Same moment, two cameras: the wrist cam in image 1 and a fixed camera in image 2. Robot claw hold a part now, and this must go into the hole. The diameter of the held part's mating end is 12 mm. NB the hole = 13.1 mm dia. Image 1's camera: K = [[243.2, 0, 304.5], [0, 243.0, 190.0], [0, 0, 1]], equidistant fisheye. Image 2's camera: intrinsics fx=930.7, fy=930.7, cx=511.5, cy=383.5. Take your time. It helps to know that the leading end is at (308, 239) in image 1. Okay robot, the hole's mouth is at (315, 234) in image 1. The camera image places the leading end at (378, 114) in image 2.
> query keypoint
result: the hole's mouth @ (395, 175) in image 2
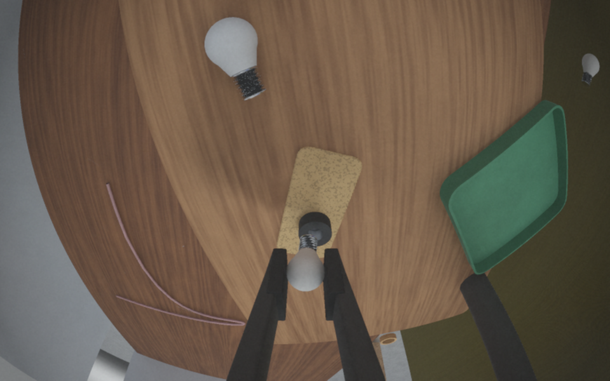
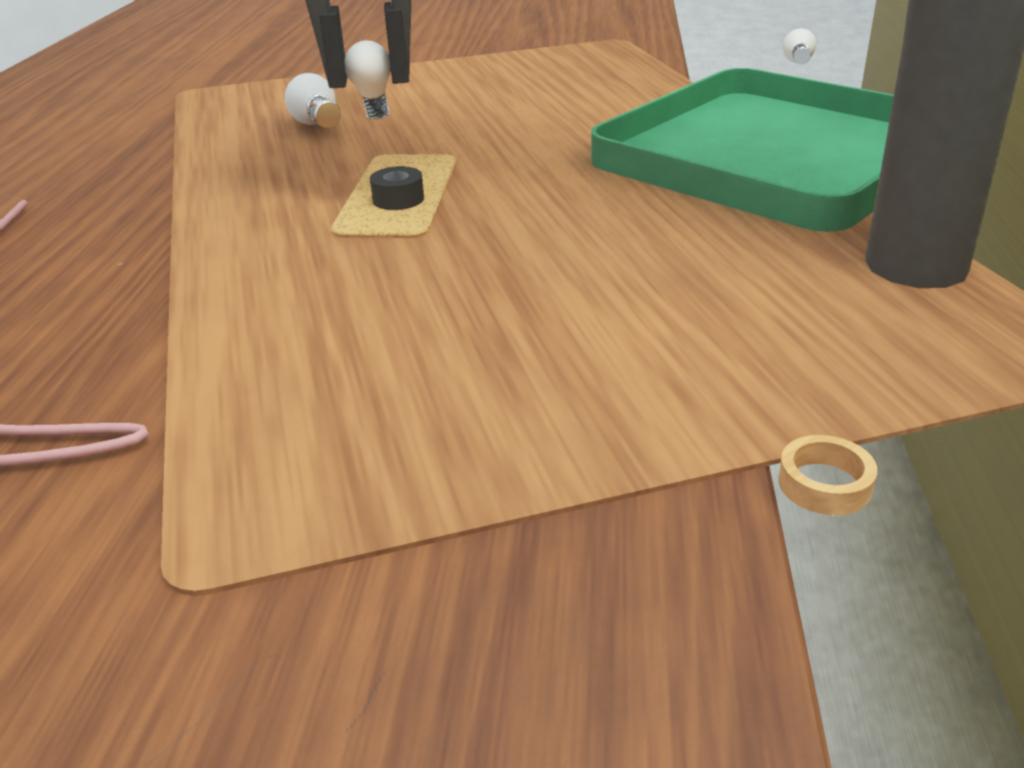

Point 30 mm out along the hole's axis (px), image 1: (316, 262)
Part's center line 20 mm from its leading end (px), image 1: (306, 264)
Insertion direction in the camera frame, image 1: [0.00, -0.52, 0.86]
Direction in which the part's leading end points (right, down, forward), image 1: [0.08, -0.62, 0.78]
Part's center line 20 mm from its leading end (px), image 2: (370, 77)
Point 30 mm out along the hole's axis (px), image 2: (389, 118)
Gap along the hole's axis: 26.1 mm
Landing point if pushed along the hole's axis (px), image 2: (384, 163)
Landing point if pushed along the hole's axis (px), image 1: (308, 216)

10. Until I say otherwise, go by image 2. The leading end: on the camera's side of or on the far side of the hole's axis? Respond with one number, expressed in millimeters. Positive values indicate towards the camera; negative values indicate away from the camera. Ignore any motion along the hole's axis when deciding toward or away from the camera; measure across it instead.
-19.1

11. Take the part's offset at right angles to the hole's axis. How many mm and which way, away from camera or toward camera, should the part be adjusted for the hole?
19.1 mm toward the camera.

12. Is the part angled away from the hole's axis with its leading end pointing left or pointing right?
Right

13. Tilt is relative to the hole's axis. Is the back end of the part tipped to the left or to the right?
left

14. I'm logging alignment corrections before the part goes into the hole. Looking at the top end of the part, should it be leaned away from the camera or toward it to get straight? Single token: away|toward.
away
